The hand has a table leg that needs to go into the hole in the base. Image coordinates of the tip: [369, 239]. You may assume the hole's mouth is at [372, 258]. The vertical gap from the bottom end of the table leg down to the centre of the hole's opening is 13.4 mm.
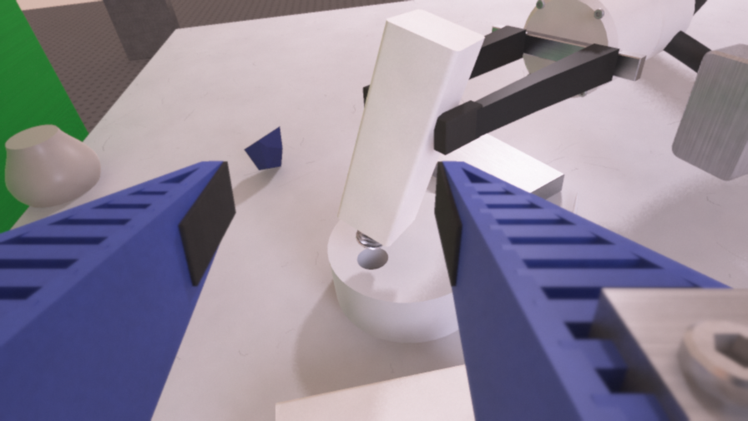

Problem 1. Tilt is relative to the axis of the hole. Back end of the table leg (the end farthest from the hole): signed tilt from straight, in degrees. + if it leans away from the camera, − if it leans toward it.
-2.3°
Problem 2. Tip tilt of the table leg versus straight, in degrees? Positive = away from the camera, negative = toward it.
+2.3°
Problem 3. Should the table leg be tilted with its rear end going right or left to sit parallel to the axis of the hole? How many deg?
Left, 18.9°
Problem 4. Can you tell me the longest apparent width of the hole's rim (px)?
32 px
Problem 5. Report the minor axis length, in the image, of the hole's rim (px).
22 px
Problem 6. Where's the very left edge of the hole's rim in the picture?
[357, 260]
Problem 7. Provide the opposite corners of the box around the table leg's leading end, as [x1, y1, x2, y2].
[356, 230, 382, 249]
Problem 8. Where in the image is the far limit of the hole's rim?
[371, 247]
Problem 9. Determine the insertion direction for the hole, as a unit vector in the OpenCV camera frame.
[0.10, 0.77, 0.63]
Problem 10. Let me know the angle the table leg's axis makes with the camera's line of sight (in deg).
48.4°
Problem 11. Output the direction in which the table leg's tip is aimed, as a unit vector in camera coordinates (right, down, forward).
[-0.23, 0.75, 0.62]
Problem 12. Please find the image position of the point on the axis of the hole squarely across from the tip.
[370, 240]
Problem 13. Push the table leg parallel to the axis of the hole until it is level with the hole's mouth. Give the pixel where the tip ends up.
[372, 257]
